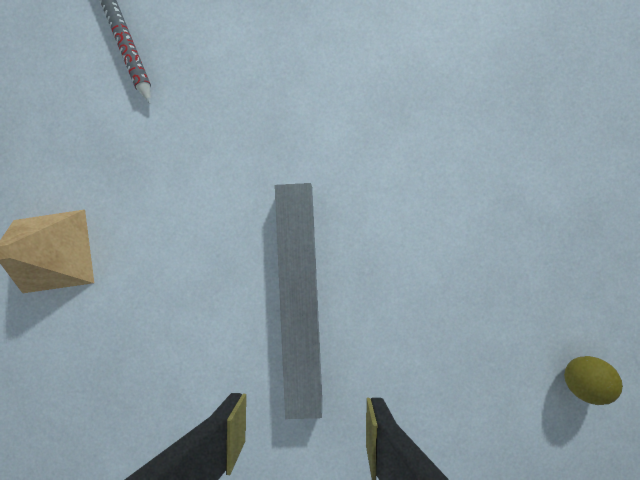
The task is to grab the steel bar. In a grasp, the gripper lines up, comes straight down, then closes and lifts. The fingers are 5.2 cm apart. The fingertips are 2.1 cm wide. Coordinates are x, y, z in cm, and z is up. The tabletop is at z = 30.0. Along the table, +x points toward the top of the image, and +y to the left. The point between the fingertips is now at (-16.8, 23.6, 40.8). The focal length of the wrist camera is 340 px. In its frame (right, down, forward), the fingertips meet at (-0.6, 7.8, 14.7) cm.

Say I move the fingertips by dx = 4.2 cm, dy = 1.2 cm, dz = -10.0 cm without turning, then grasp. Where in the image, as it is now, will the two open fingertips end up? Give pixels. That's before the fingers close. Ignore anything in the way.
(264, 290) and (335, 292)

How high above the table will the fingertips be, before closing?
0.7 cm

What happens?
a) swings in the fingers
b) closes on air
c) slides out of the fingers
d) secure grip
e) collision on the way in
d

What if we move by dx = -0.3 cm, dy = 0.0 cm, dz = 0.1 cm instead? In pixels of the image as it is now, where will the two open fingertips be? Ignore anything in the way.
(245, 425) and (366, 429)

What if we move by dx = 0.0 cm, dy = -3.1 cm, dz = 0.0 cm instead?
(317, 418) and (438, 422)

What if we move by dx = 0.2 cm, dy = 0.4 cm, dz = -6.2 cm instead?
(264, 363) and (348, 366)
